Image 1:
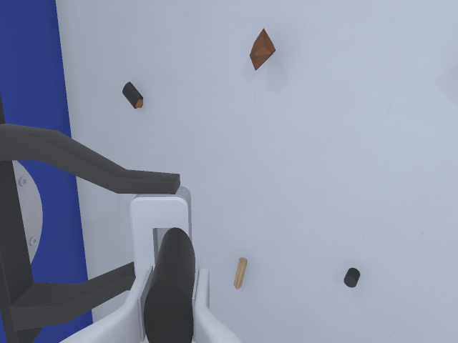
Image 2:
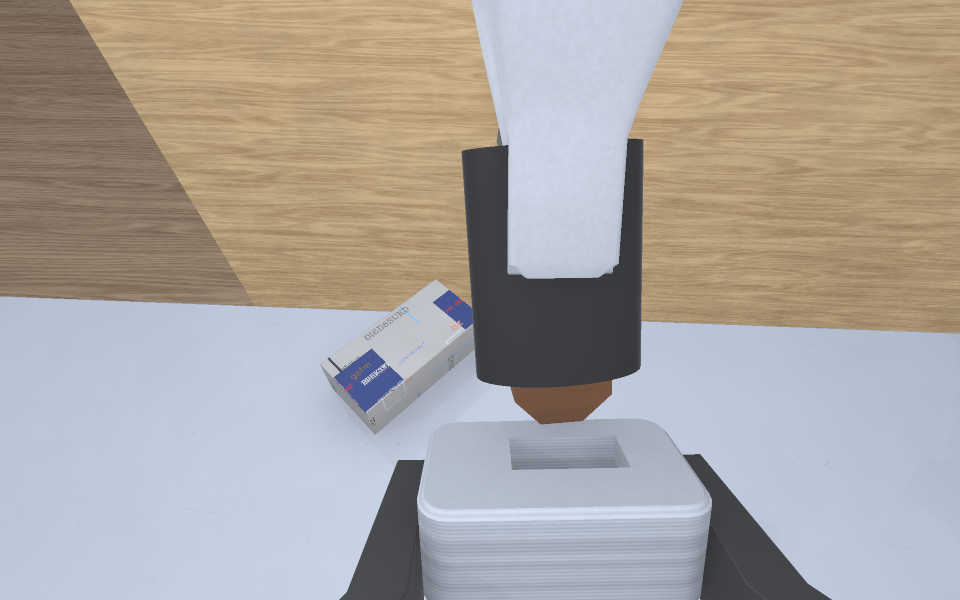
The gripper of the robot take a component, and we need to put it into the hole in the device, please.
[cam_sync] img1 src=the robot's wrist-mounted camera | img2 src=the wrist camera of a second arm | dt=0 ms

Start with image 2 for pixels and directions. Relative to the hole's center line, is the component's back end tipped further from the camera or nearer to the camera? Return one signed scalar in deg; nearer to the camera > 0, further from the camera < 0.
-3
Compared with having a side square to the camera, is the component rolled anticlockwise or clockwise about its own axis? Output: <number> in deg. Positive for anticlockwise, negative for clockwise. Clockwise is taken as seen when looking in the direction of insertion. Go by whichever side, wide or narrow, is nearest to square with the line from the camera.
12
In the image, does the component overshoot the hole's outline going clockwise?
No.
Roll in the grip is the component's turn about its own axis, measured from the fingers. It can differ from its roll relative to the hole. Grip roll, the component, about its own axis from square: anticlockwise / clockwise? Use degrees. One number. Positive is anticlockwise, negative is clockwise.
4
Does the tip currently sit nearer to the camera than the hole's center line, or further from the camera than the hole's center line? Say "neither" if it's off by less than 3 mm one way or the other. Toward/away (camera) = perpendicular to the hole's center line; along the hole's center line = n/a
Further
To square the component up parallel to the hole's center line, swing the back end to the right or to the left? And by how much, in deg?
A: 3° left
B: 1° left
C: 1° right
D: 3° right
D
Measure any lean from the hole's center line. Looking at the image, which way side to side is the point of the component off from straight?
Right
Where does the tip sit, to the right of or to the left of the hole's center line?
Left
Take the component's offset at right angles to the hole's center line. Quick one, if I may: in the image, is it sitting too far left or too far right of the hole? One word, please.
left
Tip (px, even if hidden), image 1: (179, 248)
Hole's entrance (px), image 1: (163, 246)
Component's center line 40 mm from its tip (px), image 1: (170, 313)
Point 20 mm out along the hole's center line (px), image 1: (154, 274)
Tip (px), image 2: (559, 418)
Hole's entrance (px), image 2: (566, 451)
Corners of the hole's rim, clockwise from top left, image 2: (508, 437), (615, 435), (630, 467), (511, 469)
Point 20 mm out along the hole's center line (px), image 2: (569, 330)
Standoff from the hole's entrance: 1.9 mm
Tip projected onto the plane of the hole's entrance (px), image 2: (559, 428)
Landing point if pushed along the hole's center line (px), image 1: (179, 246)
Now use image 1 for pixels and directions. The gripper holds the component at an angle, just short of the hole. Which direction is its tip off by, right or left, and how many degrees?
Left, 2 degrees
